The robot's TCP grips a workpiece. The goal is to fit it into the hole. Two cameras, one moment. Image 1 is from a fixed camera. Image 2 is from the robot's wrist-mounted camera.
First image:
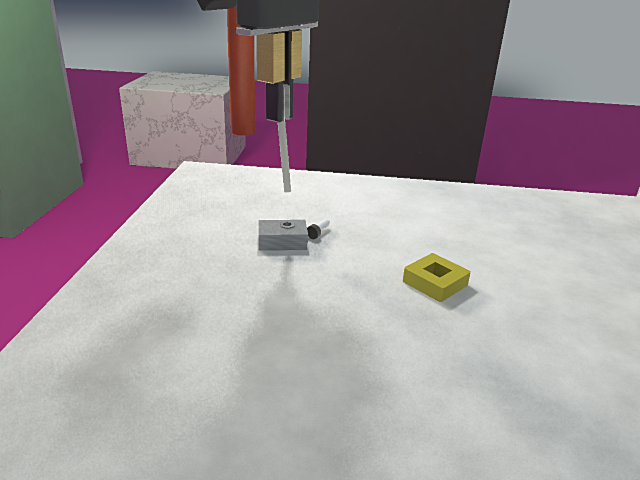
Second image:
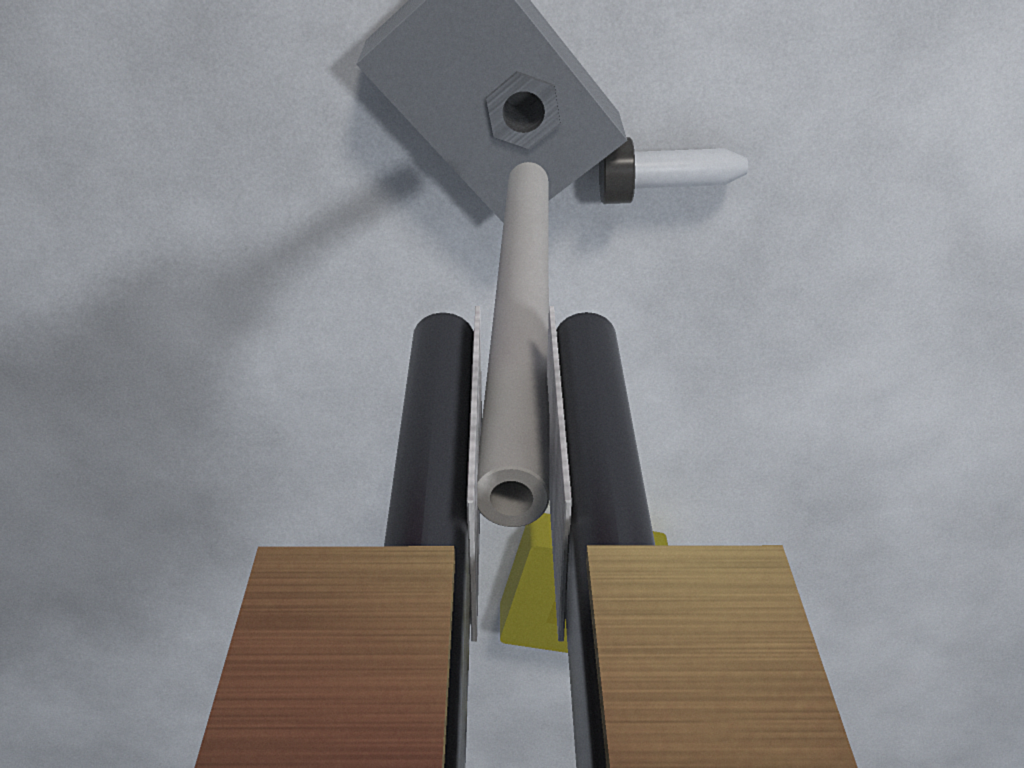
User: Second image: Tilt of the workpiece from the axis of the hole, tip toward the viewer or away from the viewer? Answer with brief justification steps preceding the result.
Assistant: If it were straight, the workpiece would be seen about 23° from end-on
It's seen about 18° from end-on
Its rear end leans 23 - 18 = 5° toward the viewer, so its tip points away from the viewer
=> away
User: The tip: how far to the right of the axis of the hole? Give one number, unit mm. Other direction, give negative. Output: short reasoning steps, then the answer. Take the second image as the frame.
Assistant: Tip at (528, 181), hole at (523, 112)
Gap along the axis ≈ 44.8 mm
Pushed straight in, it lands at (524, 111)
Its miss has a component of 0.4 px to the right
Scale that way ≈ 3.88 px/mm
Offset = 0.4 / 3.88 = 0.1 mm
=> 0.1
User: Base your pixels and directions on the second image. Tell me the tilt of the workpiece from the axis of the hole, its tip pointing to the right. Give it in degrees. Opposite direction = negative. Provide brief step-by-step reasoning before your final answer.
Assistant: Tip at (528, 181)
50 mm back along its center line: (523, 272)
If it were straight, that would be at (534, 296)
The difference has a component of 10.1 px to the left
At about 5.67 px/mm, that's 10.1 / 5.67 = 1.8 mm
Its rear end leans asin(1.8 / 50) = 2° that way, so its tip points to the right
=> 2
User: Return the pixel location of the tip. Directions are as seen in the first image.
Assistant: (287, 191)
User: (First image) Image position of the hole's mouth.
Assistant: (287, 224)
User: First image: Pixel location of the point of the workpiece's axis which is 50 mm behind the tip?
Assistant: (284, 151)
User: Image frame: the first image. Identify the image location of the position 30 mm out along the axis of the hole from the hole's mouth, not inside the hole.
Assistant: (287, 202)
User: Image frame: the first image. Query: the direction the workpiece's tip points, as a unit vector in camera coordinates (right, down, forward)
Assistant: [0.06, 0.88, 0.46]
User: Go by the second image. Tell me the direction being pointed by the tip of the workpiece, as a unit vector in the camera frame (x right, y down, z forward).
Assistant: [0.04, -0.50, 0.87]
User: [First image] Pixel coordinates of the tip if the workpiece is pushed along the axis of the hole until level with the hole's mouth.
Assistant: (287, 224)
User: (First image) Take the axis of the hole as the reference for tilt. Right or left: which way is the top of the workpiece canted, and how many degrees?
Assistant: Left, 6 degrees
